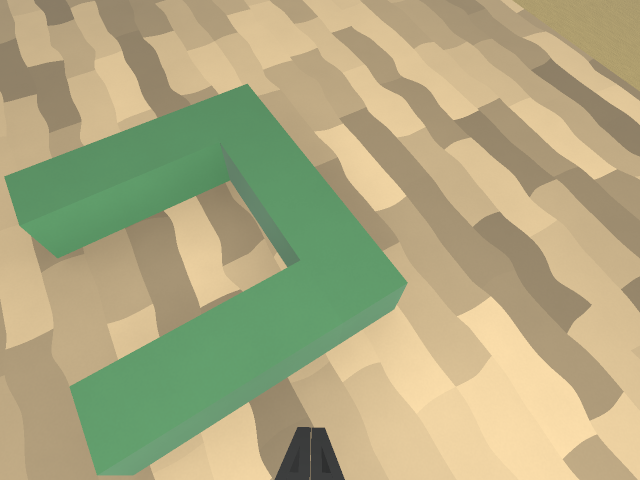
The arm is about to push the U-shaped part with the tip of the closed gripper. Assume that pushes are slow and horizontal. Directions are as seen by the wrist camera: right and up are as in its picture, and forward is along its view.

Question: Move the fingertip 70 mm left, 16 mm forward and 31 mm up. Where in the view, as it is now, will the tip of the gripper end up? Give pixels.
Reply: [114, 330]

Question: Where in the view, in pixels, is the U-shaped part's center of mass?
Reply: [222, 232]

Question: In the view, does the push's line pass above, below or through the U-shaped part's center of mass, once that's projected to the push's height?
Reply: Below it

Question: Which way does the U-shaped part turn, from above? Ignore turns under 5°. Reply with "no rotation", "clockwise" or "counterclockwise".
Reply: clockwise
